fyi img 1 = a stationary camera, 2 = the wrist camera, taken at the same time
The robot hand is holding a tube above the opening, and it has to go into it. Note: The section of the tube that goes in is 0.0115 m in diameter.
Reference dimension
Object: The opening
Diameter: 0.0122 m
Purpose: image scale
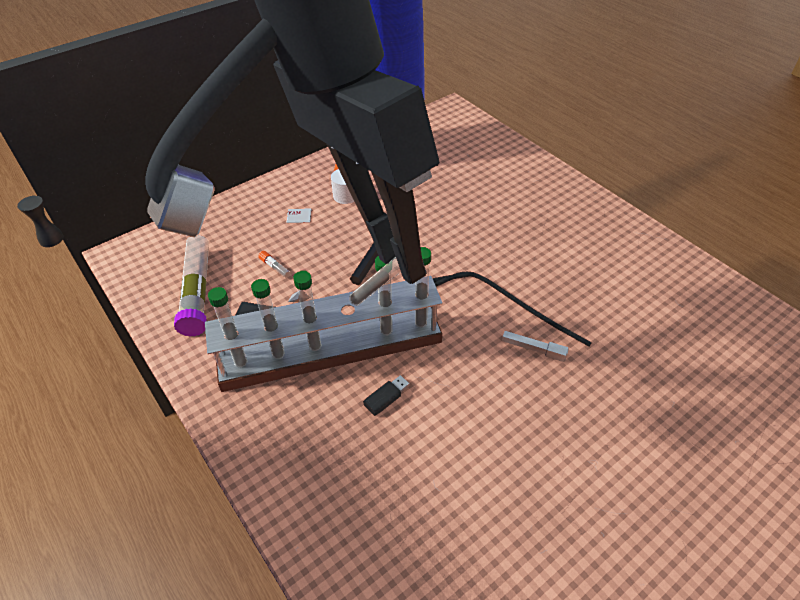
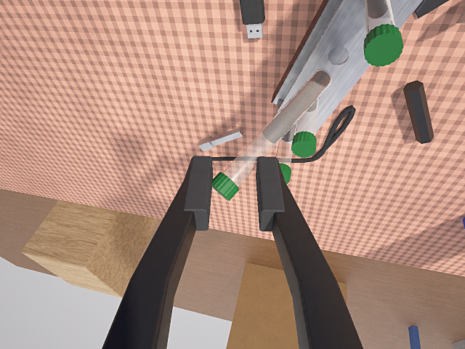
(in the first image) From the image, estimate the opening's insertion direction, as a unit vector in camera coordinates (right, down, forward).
[0.01, 0.66, 0.75]
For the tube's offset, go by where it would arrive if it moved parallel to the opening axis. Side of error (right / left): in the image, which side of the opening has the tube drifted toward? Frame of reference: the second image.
Left
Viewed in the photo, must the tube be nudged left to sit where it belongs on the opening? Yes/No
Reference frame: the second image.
No
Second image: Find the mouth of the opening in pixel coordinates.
[338, 56]
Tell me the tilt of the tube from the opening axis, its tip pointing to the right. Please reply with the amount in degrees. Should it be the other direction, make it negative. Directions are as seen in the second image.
+32.1
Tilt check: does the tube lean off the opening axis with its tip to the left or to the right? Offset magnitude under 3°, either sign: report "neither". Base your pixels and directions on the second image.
right
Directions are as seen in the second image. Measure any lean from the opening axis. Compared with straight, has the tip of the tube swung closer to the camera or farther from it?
closer
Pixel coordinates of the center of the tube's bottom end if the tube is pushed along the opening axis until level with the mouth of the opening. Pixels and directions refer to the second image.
[326, 61]
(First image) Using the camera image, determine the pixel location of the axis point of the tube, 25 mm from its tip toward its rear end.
[368, 288]
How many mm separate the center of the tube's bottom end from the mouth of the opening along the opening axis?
16 mm
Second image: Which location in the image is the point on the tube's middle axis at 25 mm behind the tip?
[298, 104]
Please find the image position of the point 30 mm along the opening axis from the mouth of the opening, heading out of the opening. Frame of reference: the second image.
[337, 84]
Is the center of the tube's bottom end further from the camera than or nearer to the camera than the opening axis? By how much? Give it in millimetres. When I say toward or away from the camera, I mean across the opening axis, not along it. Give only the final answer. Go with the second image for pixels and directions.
3 mm further
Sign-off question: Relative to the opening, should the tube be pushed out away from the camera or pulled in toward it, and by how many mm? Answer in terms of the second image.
In toward the camera, 3 mm
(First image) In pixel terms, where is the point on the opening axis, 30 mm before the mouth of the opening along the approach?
[345, 286]
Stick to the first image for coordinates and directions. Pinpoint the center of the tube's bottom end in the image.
[354, 299]
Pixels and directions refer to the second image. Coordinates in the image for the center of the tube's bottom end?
[324, 75]
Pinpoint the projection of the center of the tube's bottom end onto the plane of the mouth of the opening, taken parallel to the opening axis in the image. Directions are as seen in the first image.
[355, 312]
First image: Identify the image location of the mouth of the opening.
[347, 309]
